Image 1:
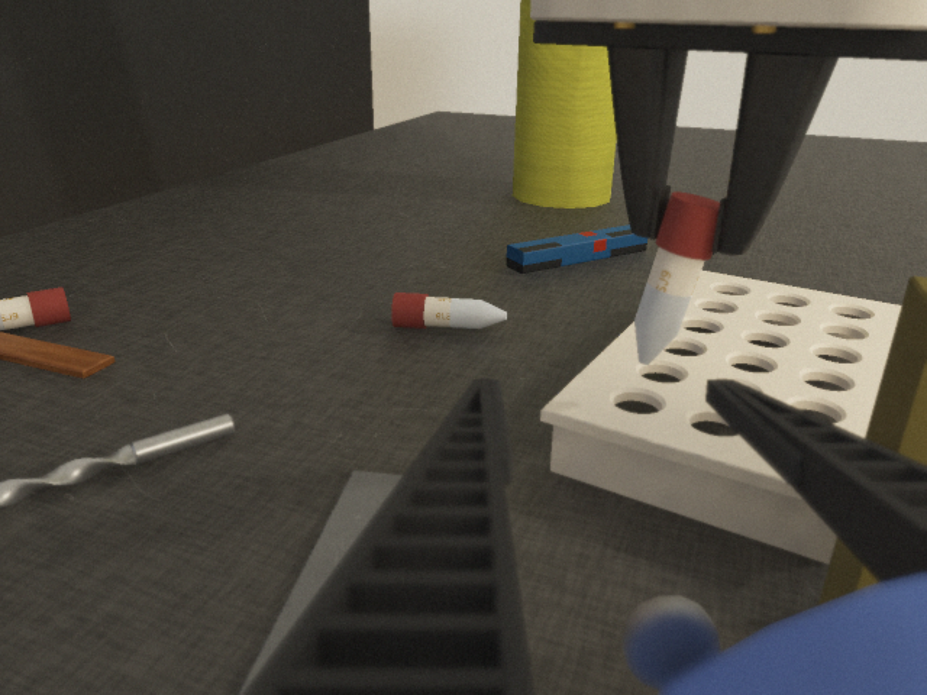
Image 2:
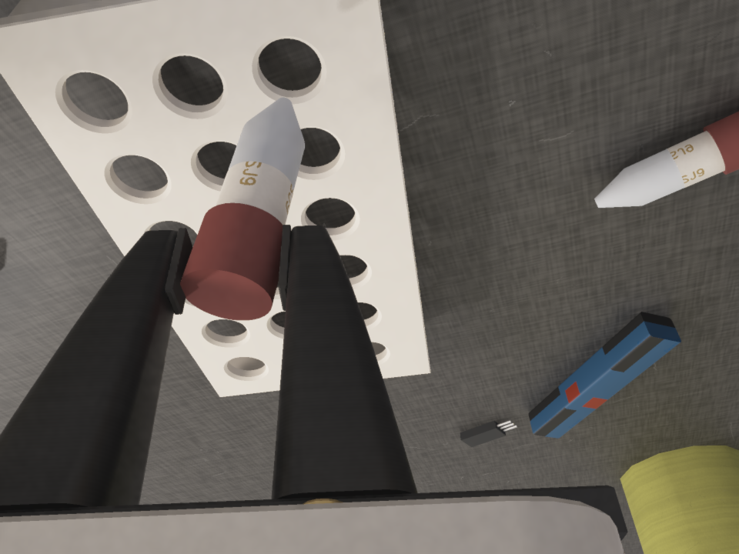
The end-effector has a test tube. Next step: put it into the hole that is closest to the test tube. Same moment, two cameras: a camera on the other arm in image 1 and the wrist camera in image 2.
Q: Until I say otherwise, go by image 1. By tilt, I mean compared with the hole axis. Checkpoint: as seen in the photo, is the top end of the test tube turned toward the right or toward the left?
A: right

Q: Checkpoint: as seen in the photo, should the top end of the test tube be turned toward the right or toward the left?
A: left
